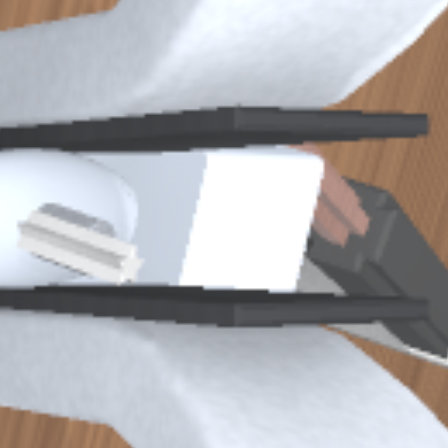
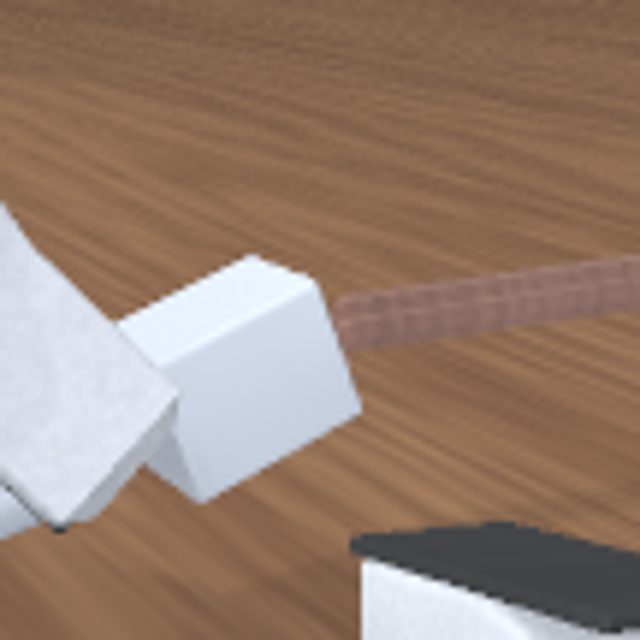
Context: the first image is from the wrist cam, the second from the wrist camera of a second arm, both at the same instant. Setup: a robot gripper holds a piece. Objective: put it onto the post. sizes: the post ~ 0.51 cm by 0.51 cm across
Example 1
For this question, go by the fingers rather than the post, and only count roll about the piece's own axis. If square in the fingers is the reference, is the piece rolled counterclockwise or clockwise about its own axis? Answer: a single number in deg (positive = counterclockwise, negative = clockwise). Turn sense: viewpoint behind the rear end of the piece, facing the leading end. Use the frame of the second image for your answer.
-16
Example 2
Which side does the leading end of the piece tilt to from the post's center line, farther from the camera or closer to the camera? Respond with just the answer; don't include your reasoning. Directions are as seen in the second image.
Farther
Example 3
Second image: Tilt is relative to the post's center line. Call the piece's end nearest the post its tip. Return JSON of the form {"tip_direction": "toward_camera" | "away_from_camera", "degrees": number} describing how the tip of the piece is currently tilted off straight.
{"tip_direction": "away_from_camera", "degrees": 11}
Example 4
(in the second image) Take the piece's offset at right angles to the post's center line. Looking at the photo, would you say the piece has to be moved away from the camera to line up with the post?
Yes
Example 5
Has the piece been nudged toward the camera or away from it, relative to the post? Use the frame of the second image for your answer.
Toward it
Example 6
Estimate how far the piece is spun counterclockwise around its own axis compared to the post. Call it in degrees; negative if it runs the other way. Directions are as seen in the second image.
1
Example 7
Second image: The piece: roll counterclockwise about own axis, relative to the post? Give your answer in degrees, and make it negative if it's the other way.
1
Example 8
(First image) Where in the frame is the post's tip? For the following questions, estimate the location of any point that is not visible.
(255, 124)
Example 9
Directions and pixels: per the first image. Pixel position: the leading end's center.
(237, 219)
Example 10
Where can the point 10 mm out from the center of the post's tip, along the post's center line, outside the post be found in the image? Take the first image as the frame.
(226, 92)
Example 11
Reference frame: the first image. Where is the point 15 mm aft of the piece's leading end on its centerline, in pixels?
(126, 218)
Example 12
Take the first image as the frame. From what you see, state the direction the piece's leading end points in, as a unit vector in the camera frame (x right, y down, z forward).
[0.63, 0.00, 0.78]
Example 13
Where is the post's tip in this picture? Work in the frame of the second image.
(336, 325)
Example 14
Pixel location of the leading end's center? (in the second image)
(306, 331)
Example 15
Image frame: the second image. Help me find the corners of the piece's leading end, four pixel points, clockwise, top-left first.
(249, 252), (317, 278), (366, 414), (296, 380)
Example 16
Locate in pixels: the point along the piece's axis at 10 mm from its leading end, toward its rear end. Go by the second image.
(210, 383)
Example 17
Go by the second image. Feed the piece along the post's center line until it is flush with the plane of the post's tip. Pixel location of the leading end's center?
(353, 325)
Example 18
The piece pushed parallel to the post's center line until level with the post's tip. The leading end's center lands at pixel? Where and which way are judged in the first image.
(250, 229)
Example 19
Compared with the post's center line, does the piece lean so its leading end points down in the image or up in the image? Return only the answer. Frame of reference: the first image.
Up
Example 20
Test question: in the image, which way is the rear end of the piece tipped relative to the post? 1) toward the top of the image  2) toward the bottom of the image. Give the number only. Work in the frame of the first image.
2
